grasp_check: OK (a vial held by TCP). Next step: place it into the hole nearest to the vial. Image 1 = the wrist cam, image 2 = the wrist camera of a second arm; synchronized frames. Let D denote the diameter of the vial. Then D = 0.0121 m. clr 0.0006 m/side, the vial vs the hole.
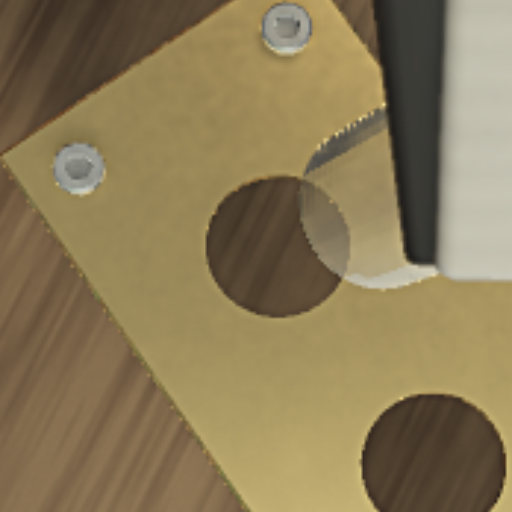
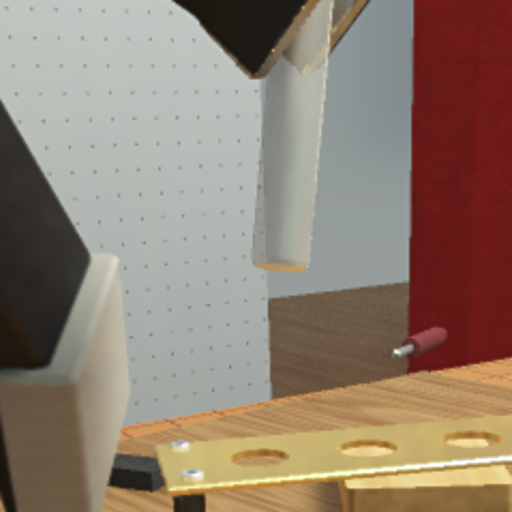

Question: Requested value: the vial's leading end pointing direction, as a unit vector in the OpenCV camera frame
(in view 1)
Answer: [-0.33, 0.11, 0.94]
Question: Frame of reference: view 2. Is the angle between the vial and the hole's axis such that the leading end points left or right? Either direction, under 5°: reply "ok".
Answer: Left
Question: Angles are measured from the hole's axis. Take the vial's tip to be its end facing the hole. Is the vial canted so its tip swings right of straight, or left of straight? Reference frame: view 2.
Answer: Left
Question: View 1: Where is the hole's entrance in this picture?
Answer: (278, 245)
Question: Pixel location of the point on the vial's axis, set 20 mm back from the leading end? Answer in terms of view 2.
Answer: (288, 168)
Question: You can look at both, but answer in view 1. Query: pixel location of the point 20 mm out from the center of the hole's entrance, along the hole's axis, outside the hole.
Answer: (285, 206)
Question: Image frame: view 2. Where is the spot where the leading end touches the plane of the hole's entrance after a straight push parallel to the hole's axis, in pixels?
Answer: (284, 451)
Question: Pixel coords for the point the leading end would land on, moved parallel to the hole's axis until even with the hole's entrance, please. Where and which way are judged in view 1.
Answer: (340, 285)
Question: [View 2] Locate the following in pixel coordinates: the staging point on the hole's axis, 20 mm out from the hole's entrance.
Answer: (255, 367)
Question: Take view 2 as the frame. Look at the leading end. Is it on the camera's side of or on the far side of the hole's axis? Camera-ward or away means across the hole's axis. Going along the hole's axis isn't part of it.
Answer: Far side
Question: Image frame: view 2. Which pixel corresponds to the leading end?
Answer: (279, 268)
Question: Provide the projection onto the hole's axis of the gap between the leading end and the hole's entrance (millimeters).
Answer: 39.9
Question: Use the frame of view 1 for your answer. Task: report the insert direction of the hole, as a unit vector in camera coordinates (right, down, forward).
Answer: [-0.06, 0.13, 0.99]
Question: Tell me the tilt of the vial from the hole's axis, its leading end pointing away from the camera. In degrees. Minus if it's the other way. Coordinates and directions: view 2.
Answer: -14
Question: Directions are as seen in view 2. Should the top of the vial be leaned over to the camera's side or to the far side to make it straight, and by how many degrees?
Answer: To the camera's side, 14 degrees.
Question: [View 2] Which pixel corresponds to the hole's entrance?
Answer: (259, 457)
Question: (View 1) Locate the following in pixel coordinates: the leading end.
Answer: (374, 207)
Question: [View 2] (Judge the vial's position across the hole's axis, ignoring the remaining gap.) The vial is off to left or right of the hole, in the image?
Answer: Right
